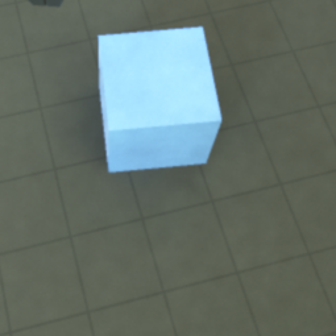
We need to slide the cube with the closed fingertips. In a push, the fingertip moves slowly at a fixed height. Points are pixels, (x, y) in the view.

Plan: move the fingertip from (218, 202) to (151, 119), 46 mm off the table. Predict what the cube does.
It slides, and turns clockwise by about 15° (seen from above).
